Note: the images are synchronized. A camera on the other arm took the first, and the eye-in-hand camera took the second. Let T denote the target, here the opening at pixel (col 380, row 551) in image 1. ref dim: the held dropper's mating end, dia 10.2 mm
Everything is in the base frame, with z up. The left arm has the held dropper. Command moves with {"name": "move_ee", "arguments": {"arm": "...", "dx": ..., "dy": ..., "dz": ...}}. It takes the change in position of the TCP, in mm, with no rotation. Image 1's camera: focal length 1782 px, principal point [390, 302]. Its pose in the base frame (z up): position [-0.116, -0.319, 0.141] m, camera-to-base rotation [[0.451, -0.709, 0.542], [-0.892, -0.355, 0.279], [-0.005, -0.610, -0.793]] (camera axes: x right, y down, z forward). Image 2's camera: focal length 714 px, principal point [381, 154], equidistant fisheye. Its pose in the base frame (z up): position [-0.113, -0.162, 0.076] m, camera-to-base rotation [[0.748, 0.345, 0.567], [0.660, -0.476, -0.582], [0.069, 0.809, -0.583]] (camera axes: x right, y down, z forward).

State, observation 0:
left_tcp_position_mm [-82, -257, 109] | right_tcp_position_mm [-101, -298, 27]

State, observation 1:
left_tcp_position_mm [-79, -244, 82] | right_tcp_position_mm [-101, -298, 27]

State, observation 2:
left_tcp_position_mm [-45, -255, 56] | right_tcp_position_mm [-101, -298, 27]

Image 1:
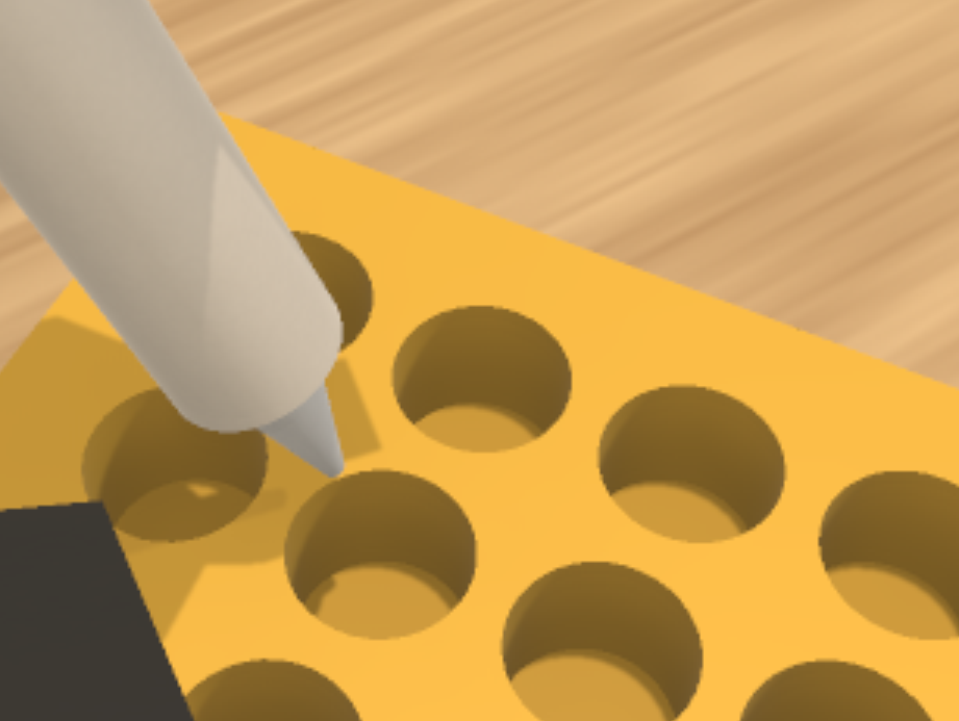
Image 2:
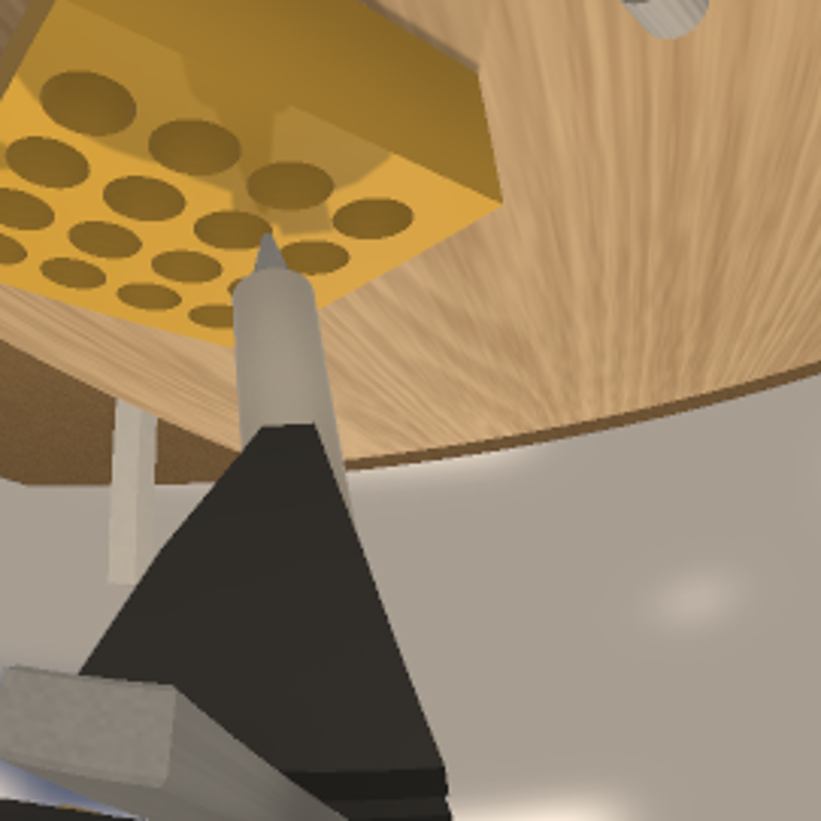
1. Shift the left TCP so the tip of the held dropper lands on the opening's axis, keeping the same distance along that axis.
{"name": "move_ee", "arguments": {"arm": "left", "dx": -4, "dy": -7, "dz": 0}}

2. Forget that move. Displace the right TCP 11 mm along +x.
{"name": "move_ee", "arguments": {"arm": "right", "dx": 11, "dy": 0, "dz": 0}}

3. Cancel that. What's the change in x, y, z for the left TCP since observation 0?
[37, 2, -53]
